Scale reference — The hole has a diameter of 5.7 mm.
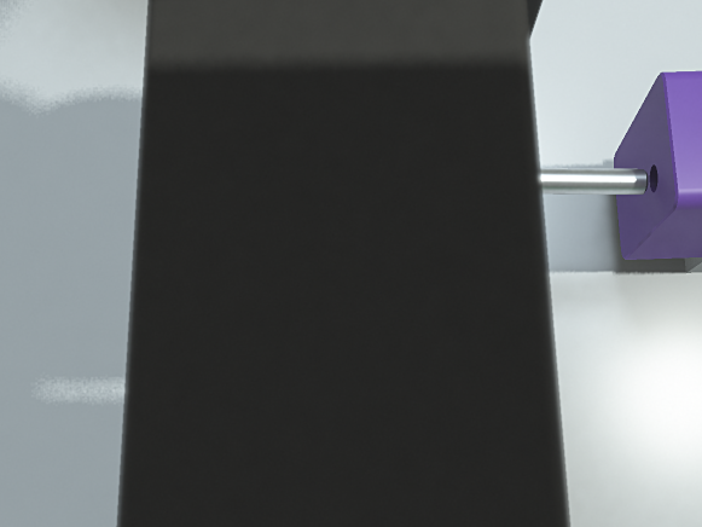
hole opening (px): [653, 178]
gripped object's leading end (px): [645, 181]
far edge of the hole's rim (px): [649, 178]
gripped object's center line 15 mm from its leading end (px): [573, 181]
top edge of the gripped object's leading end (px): [645, 171]
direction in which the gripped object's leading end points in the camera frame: [1.00, 0.00, 0.05]
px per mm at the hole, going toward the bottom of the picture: 4.9
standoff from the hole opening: 1.3 mm
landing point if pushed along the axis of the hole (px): [651, 181]

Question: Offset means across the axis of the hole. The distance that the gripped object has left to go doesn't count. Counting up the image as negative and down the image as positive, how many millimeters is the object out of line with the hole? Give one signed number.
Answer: +0.6 mm

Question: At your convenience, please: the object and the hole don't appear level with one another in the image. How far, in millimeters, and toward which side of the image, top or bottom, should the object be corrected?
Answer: Toward the top, 0.6 mm

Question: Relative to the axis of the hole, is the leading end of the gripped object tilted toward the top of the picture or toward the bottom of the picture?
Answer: down

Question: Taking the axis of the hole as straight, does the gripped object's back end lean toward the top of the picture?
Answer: yes

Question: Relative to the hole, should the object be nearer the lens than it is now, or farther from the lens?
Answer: Nearer

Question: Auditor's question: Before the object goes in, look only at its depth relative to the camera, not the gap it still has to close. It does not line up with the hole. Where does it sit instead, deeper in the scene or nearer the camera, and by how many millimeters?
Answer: Deeper in the scene, 1.8 mm
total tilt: 3°
